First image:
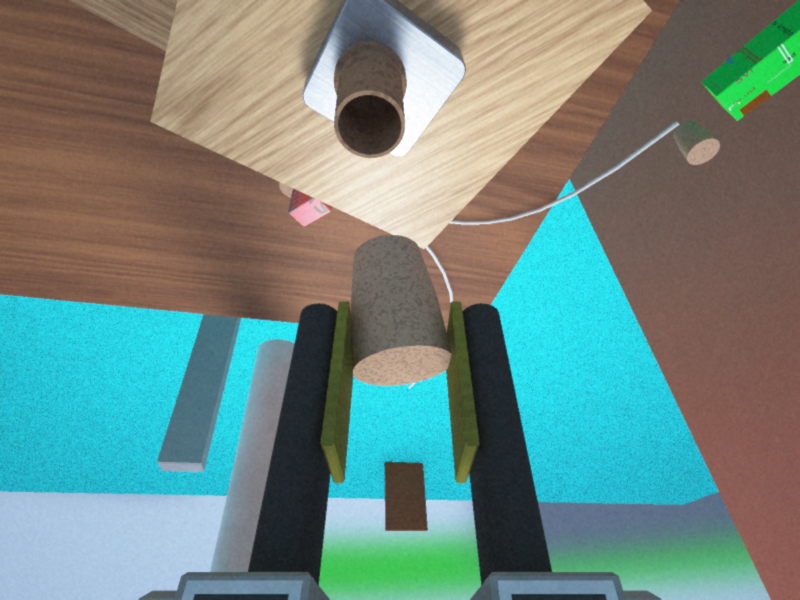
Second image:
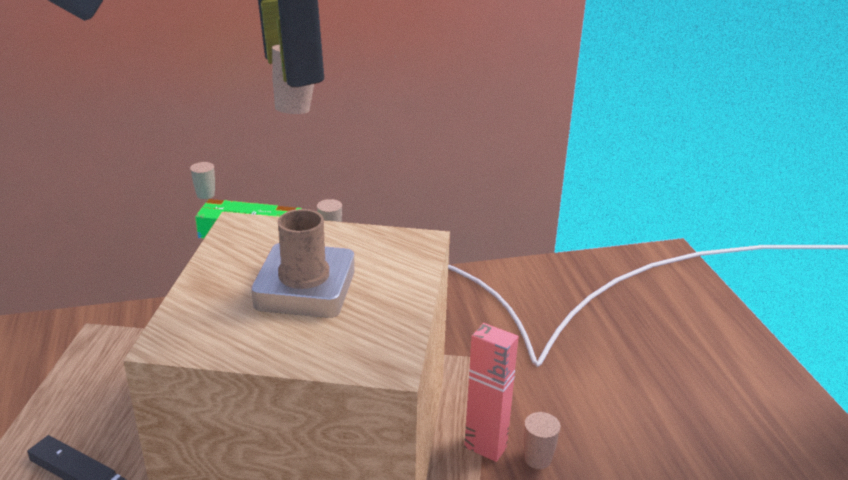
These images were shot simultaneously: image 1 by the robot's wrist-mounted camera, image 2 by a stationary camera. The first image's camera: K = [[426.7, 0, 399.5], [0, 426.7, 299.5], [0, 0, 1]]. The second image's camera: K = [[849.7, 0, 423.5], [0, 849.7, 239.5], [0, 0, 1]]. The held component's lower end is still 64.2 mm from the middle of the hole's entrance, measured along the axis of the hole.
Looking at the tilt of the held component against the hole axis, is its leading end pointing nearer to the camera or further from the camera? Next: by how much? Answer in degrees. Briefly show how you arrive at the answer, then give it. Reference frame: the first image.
If it were straight, the held component would be seen about 45° from end-on
It's seen about 54° from end-on
Its rear end leans 54 - 45 = 9° further from the camera, so its leading end points nearer to the camera
=> nearer, 9°
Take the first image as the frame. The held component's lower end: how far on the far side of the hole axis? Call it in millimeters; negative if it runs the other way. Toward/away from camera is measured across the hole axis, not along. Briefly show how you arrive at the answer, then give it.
The first image: leading end at (387, 256), hole at (369, 126)
The second image: leading end at (292, 109), hole at (300, 220)
Let g be the gap along the axis, d the offset away from the first image's camera, and s the offset to the right in the first image
s ≈ 4.9 mm
In the first image it looks 31.4 mm out along the axis: 0.48 g + 0.87 d - 0.03 s = 31.4
In the second image it looks 57.8 mm out along the axis: 0.86 g + 0.13 d + 0.49 s = 57.8
Solving: g = 64.3 mm, d = 0.8 mm
=> 0.8
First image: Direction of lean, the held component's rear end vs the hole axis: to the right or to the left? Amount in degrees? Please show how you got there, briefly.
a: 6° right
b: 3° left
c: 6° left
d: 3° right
Leading end at (387, 256)
30 mm back along its center line: (402, 362)
If it were straight, that would be at (389, 354)
The difference has a component of 13.7 px to the right
At about 4.5 px/mm, that's 13.7 / 4.5 = 3.0 mm
Its rear end leans asin(3.0 / 30) = 6° that way, so its leading end points to the left
=> a
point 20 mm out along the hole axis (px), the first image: (369, 158)
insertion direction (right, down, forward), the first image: [-0.04, -0.78, 0.63]
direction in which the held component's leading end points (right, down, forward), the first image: [-0.13, -0.85, 0.51]
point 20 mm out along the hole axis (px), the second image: (298, 188)
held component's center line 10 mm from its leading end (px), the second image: (293, 90)
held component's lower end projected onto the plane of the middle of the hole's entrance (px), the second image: (298, 216)
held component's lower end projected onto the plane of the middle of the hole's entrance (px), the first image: (383, 127)
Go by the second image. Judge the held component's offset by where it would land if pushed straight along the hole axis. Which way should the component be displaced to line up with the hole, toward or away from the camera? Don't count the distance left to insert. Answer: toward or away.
toward
